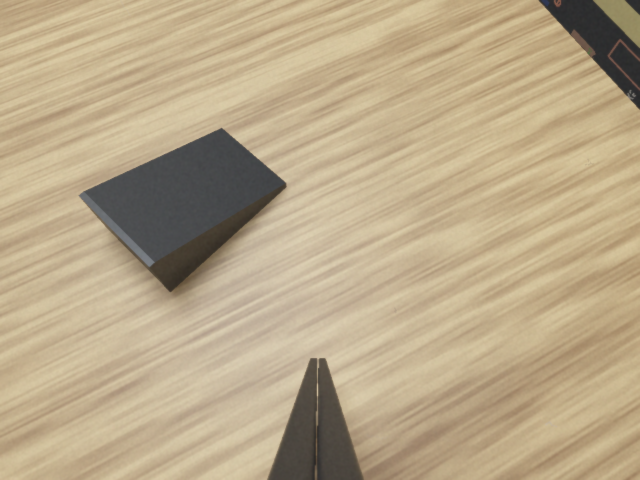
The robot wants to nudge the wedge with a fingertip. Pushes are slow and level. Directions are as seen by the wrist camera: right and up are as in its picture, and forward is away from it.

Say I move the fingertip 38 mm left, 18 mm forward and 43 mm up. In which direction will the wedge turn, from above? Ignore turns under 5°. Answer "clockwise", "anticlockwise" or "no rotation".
no rotation

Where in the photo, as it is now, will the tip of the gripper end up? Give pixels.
(193, 227)

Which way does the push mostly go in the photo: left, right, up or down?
up

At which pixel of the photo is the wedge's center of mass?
(177, 209)
